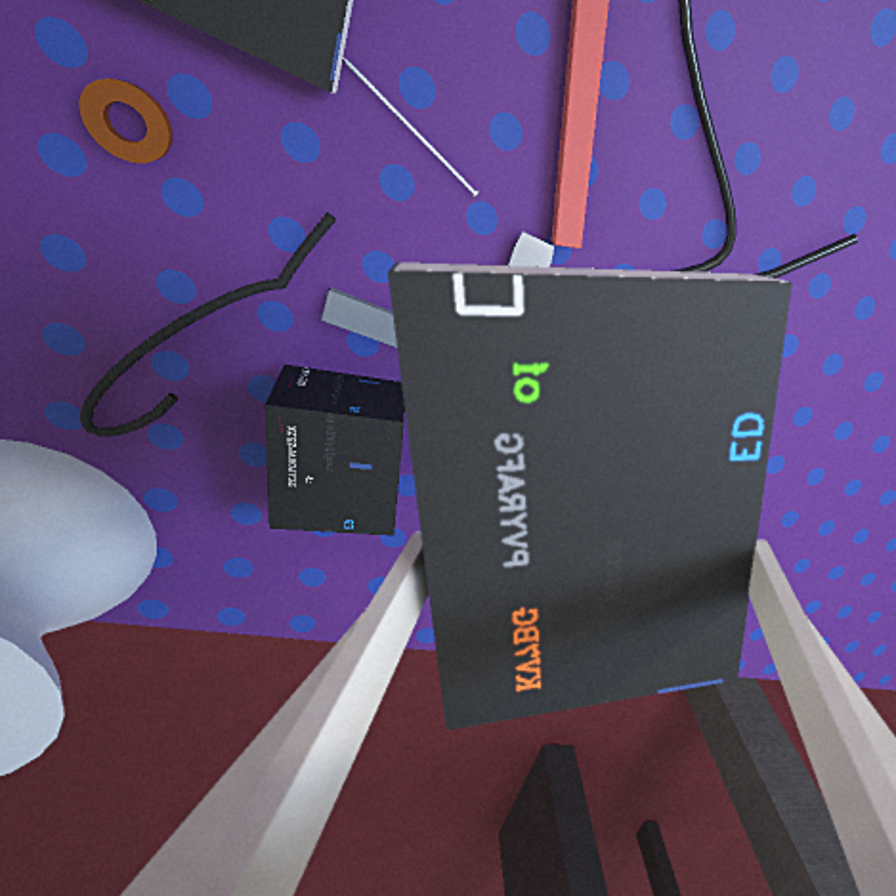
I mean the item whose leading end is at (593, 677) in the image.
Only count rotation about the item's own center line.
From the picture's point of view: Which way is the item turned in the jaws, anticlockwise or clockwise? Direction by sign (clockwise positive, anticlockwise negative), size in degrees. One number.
-13
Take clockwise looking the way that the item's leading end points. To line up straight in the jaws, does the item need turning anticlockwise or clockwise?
clockwise
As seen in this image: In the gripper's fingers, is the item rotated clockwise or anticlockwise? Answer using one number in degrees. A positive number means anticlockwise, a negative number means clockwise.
13
